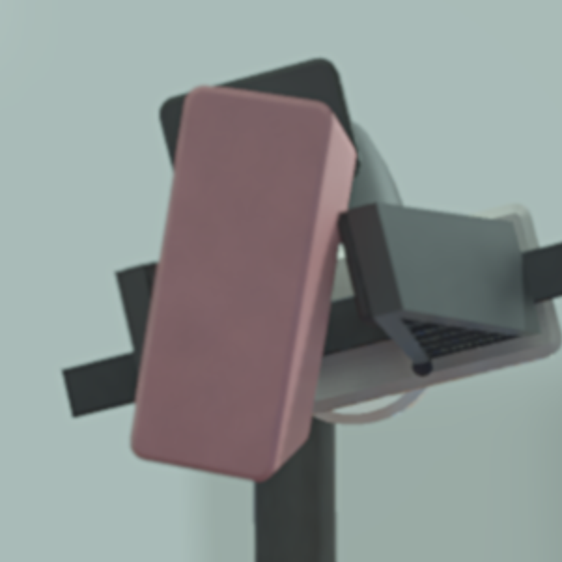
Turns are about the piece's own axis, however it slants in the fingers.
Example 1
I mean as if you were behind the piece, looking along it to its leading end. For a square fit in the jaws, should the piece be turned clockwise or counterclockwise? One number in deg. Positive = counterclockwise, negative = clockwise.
-24
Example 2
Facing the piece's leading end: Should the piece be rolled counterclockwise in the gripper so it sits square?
Yes
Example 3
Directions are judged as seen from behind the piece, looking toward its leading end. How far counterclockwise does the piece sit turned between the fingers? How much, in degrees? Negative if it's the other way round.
+24
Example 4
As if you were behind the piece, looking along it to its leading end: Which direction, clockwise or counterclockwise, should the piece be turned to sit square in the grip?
Clockwise
